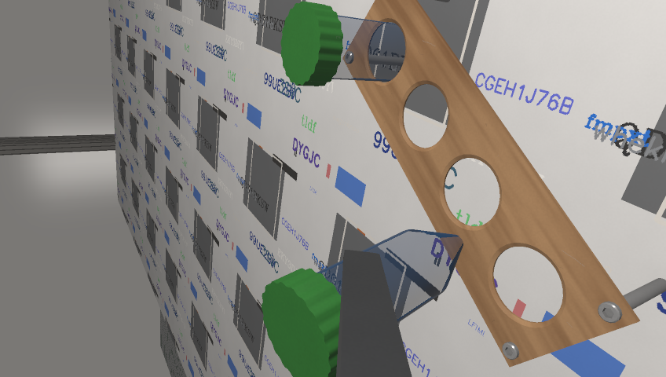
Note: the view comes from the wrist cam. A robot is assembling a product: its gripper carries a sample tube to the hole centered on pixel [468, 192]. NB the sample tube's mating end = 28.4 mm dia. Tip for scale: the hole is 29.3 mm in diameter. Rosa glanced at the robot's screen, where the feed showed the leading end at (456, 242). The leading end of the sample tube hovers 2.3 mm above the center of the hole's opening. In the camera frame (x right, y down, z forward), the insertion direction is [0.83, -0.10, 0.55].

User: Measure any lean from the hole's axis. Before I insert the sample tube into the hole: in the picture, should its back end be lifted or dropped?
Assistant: Lifted
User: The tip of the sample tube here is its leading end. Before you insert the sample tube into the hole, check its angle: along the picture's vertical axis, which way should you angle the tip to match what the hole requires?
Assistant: Down
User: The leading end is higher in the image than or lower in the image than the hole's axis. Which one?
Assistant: Lower
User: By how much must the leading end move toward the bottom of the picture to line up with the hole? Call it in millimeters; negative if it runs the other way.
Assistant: -19.7
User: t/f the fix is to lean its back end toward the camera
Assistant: false
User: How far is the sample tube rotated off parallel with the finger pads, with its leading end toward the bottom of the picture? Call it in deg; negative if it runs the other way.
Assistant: -6
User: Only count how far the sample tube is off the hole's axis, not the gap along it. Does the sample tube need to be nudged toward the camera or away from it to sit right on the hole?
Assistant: Toward it
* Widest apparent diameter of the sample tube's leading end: 17 px
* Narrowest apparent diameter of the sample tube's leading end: 12 px
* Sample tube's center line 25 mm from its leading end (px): (420, 262)
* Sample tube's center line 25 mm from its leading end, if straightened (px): (414, 252)
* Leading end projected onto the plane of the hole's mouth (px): (459, 241)
